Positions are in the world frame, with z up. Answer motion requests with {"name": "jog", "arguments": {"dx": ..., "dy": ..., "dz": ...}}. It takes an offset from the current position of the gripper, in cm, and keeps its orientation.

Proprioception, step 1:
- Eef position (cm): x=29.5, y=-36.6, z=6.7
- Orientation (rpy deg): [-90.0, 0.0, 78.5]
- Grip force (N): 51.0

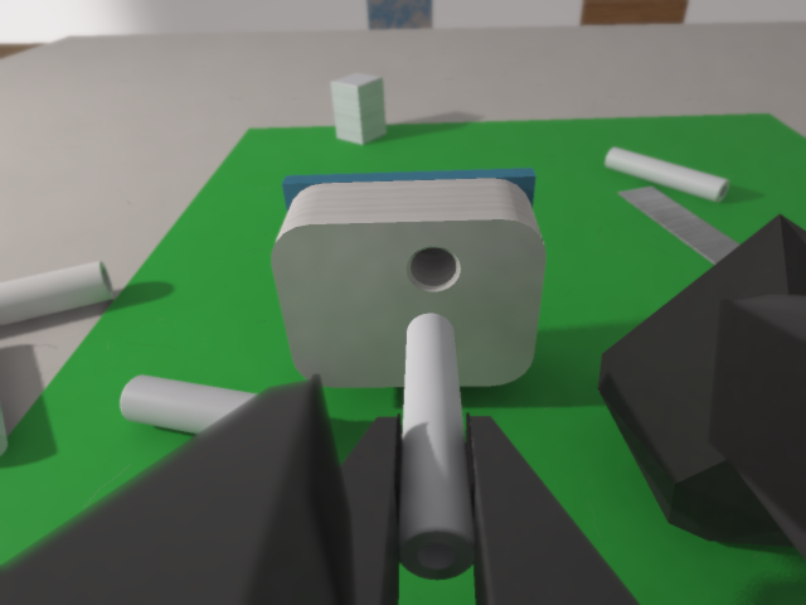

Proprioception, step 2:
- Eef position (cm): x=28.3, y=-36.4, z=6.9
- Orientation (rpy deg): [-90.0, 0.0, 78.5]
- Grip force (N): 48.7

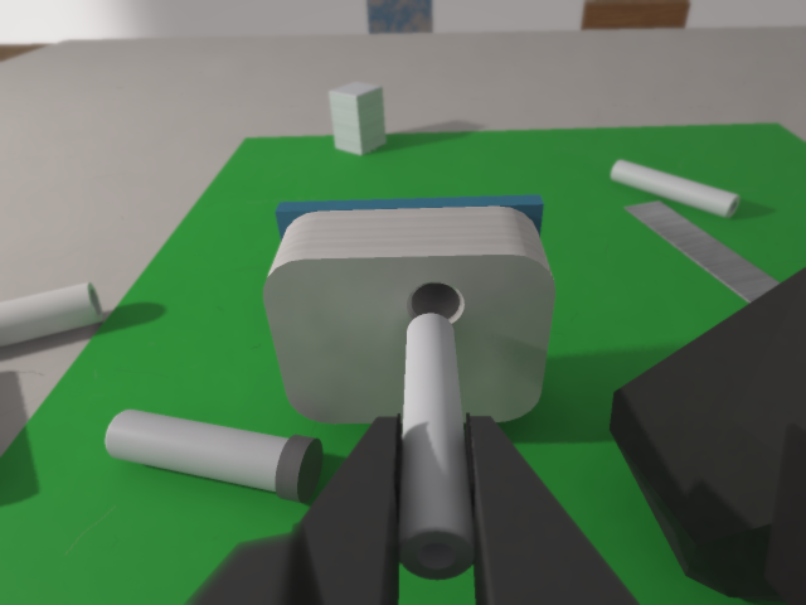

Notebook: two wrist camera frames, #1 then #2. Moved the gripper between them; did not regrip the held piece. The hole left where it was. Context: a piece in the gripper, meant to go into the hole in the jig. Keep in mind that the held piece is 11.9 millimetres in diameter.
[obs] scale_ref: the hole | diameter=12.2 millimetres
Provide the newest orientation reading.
[-90.0, 0.0, 78.5]

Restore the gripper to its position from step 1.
{"name": "jog", "arguments": {"dx": 1.2, "dy": -0.2, "dz": -0.2}}
